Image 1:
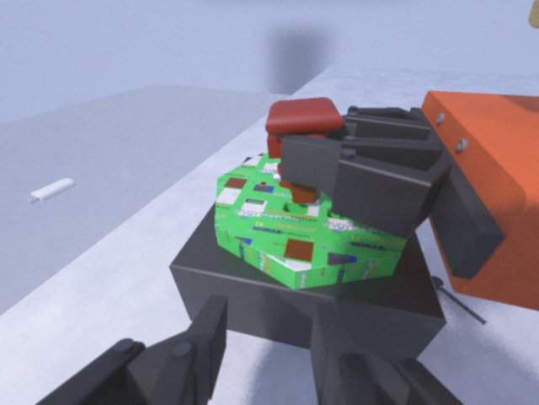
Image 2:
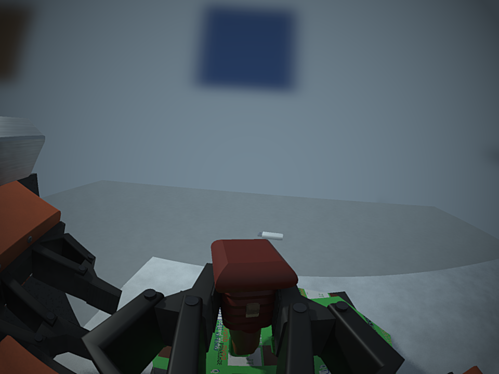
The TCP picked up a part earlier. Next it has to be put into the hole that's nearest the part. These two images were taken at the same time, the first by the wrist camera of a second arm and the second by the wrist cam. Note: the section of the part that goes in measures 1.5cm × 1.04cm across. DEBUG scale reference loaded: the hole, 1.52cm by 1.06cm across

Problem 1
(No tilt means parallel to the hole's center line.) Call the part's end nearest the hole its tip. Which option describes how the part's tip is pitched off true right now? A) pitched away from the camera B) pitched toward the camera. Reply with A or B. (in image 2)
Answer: B

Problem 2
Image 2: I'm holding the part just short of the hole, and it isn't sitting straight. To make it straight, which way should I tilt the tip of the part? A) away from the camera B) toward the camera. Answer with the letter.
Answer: A

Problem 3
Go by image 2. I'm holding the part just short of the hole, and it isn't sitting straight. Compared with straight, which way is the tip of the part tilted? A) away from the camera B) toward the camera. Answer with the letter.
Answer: B

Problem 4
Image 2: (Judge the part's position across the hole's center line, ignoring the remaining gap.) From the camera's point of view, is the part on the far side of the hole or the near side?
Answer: The near side

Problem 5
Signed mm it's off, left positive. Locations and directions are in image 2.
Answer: -1.4 mm

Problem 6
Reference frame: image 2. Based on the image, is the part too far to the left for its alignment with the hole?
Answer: No

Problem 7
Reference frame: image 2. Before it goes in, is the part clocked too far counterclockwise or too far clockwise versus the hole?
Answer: counterclockwise

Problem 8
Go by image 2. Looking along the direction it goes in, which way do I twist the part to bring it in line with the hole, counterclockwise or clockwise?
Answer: Twist it 10° clockwise.

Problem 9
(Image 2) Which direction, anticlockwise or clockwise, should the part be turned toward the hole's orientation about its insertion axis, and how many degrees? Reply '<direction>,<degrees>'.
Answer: clockwise,10

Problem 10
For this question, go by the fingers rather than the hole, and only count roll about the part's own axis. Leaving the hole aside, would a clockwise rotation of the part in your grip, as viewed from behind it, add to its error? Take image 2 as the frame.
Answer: No

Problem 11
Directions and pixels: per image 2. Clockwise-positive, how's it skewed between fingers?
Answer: -13°
